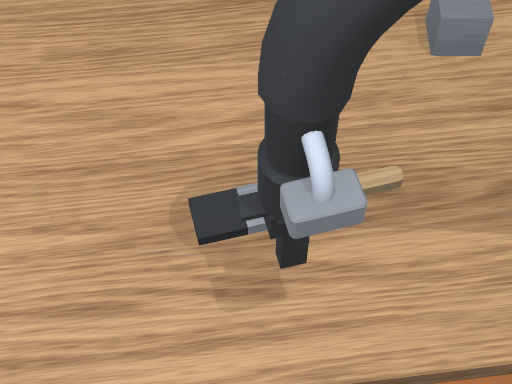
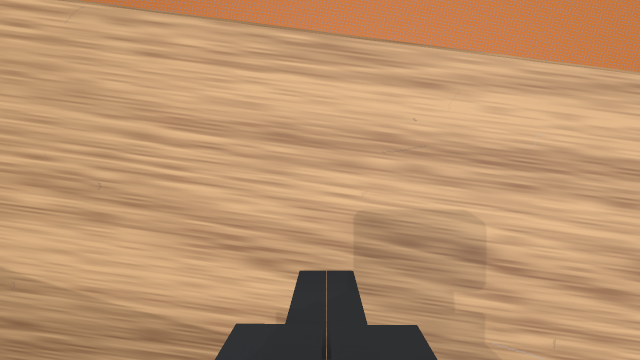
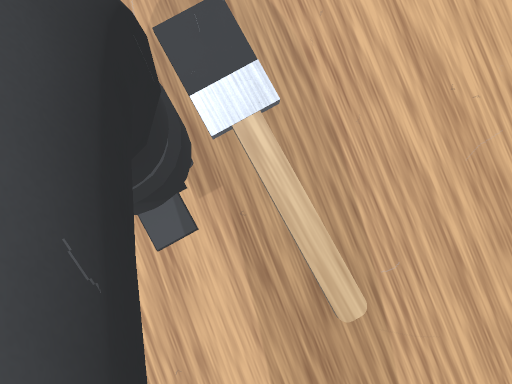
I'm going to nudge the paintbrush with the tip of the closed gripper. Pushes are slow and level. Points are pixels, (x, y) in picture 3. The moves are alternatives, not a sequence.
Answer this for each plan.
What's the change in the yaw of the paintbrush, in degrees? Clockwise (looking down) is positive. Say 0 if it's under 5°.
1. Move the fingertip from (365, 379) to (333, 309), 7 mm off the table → 0
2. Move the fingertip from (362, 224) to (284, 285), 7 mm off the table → 21
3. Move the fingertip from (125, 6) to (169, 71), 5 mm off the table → 0
